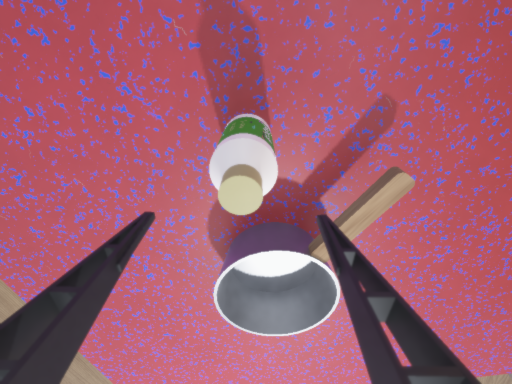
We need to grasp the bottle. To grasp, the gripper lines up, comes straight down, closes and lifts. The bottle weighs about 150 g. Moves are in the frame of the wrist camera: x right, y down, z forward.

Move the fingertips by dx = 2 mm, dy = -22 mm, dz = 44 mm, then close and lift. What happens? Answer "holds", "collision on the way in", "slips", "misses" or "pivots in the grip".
holds
